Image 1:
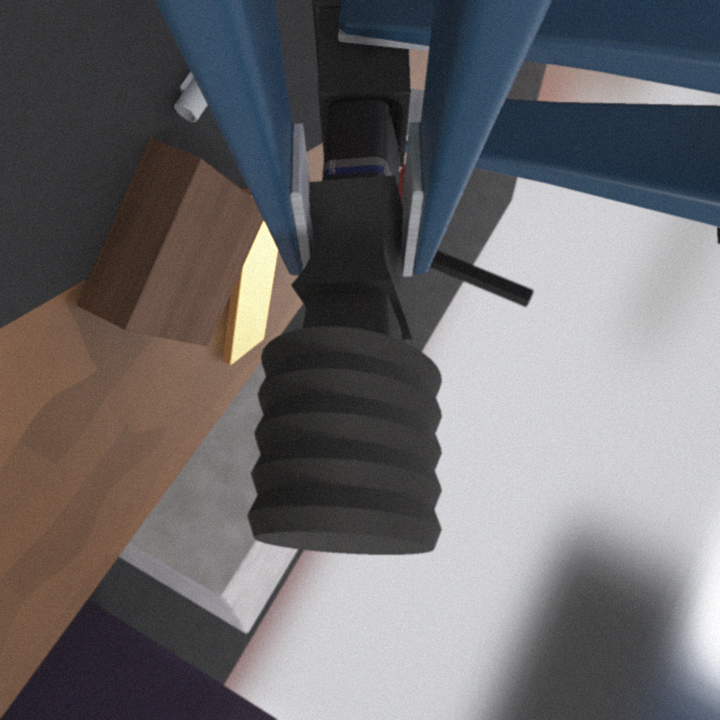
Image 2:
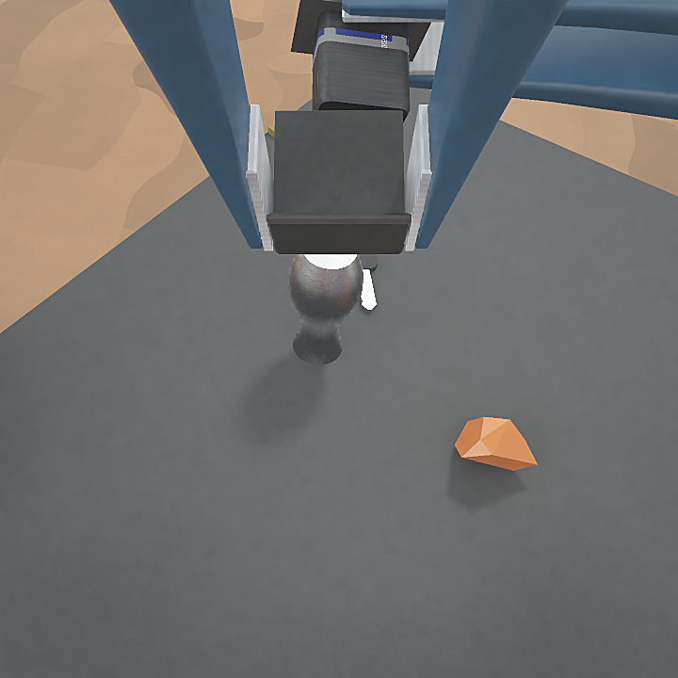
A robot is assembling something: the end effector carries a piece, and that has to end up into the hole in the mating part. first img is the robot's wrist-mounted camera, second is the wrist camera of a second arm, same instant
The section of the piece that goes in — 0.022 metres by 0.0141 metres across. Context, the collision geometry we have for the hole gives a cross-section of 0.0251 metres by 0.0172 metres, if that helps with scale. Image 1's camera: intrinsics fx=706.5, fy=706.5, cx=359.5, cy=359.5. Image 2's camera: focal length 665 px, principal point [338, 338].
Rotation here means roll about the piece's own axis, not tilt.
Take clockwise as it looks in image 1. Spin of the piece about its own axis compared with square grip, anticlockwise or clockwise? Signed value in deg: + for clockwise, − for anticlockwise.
-10.8

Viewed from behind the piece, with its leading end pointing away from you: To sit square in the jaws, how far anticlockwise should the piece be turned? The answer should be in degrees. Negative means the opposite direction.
-10.8

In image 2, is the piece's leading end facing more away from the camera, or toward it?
Toward

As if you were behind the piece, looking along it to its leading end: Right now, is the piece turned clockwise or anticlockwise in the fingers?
Anticlockwise

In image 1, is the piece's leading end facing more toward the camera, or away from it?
Away

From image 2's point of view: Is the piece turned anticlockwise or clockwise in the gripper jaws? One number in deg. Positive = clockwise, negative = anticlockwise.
+10.8
